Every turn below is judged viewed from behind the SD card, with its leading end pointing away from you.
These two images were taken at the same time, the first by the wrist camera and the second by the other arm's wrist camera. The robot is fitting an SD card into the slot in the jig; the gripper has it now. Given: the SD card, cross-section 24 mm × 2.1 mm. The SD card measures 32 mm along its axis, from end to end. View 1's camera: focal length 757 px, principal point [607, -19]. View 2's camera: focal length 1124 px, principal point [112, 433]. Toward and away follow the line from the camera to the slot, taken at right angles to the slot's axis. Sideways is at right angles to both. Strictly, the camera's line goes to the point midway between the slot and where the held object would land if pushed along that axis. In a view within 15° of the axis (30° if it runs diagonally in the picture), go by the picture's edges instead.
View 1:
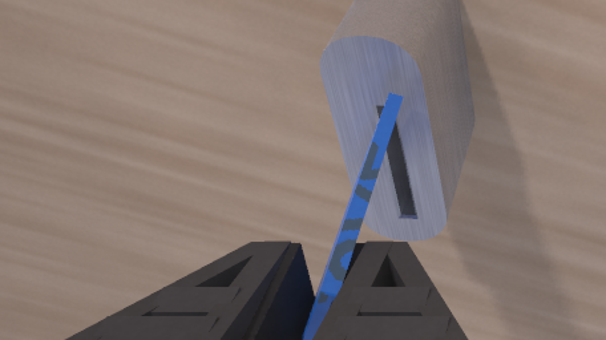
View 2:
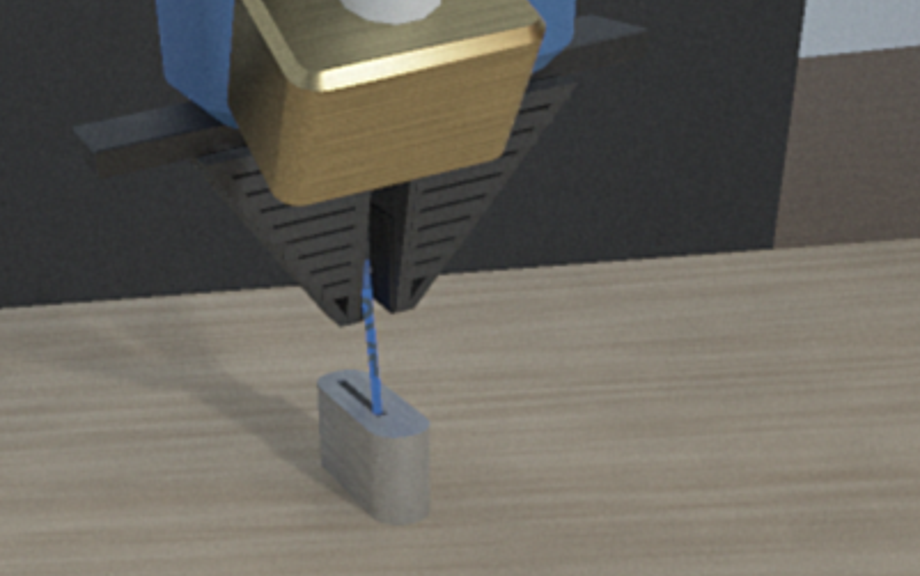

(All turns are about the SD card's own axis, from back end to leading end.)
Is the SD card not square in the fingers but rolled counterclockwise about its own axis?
No
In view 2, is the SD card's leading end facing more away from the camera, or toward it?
Away
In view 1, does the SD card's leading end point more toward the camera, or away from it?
Away
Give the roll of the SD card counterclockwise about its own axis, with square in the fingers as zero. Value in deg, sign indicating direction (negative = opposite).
-24
